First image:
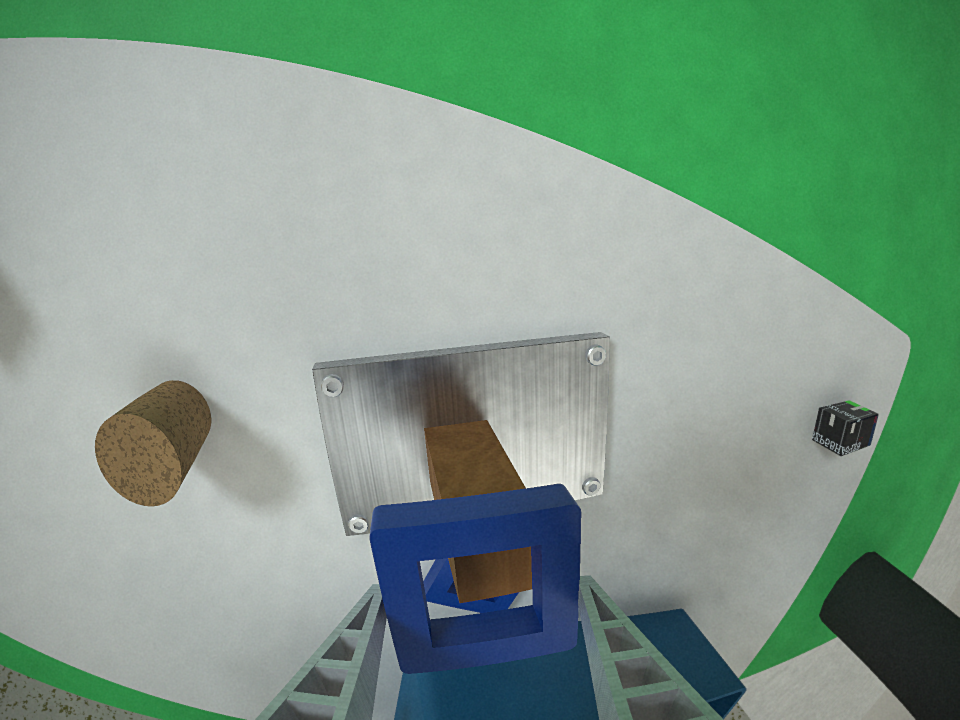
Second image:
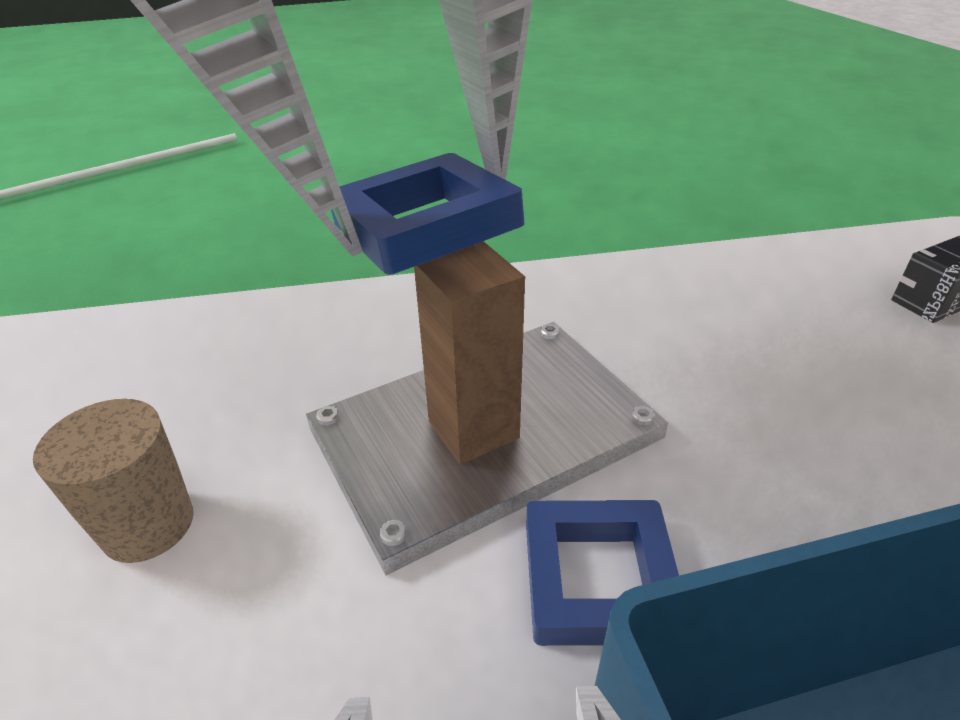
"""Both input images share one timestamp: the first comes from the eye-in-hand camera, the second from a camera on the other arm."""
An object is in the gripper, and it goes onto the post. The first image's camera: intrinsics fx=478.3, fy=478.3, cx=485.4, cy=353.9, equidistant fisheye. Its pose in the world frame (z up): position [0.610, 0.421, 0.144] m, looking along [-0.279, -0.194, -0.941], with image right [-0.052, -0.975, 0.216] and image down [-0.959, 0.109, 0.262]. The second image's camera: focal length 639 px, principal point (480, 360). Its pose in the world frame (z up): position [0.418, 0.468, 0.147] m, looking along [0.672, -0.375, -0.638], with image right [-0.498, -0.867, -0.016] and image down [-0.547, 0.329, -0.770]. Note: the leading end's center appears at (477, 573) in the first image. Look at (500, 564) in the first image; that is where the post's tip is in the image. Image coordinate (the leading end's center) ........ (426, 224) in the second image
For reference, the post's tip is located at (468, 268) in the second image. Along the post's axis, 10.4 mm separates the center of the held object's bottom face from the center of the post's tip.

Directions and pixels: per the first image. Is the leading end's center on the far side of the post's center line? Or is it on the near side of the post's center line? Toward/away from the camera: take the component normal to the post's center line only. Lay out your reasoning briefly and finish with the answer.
The first image: leading end at (477, 573), post at (500, 564)
The second image: leading end at (426, 224), post at (468, 268)
Let g be the gap along the axis, d the offset away from the first image's camera, and s the offset to the right in the first image
s ≈ -5.1 mm
In the first image it looks 0.2 mm out along the axis: 0.68 g + 0.73 d + 0.03 s = 0.2
In the second image it looks 10.8 mm out along the axis: 0.85 g - 0.4 d + 0.33 s = 10.8
Solving: g = 10.4 mm, d = -9.2 mm
=> Near side

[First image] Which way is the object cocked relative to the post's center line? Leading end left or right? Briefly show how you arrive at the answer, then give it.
Leading end at (477, 573)
10 mm back along its center line: (485, 605)
If it were straight, that would be at (489, 608)
The difference has a component of 2.5 px left
At about 5.67 px/mm, that's 2.5 / 5.67 = 0.4 mm
Its rear end leans asin(0.4 / 10) = 2° that way, so its leading end points right
=> Right

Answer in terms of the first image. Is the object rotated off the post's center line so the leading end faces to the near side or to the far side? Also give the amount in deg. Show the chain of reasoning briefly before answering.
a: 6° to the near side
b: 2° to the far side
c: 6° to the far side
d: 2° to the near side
If it were straight, the object would be seen about 43° from end-on
It's seen about 37° from end-on
Its rear end leans 43 - 37 = 6° to the near side, so its leading end points to the far side
=> c
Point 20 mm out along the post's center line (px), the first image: (526, 628)
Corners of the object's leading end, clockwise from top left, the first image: (371, 505), (566, 481), (565, 622), (401, 645)
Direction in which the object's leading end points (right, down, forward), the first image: [-0.15, -0.18, 0.97]
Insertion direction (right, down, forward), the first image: [-0.22, -0.26, 0.94]
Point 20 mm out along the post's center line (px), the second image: (465, 192)
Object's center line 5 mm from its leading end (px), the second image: (422, 205)
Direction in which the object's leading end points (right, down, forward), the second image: [0.12, 0.79, 0.60]
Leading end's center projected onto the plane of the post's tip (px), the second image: (428, 261)
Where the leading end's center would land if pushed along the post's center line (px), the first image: (467, 542)

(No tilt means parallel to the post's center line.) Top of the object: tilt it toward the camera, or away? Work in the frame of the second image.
Toward

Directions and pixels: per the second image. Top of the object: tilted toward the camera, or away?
Away
